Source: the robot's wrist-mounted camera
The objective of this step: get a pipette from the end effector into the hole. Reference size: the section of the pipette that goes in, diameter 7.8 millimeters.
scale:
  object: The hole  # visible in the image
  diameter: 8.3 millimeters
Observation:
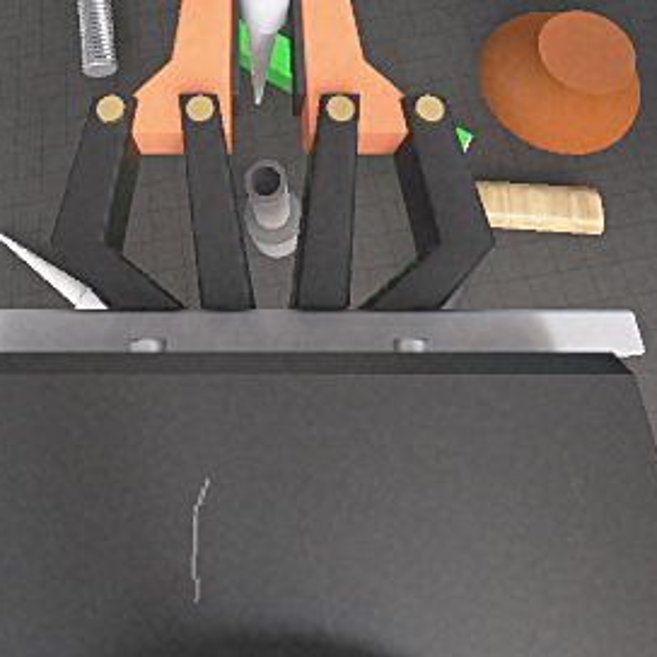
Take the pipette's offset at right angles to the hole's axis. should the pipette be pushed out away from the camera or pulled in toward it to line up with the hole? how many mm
pulled in toward the camera, 20.5 mm

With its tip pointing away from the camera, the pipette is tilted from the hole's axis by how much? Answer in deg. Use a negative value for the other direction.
-3

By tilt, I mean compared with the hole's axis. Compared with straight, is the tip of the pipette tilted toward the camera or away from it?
The tip is tilted 3° toward the camera.

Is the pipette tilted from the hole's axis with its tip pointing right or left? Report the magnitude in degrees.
Left, 5°

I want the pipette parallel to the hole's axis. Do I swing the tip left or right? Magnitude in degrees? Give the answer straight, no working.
Right, 5°
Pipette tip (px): (257, 101)
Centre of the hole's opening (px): (265, 181)

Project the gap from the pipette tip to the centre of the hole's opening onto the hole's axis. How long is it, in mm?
Hard to tell when looking along the axis: about 4 to 23 mm. A look from the side would settle it.
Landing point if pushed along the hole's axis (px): (259, 110)
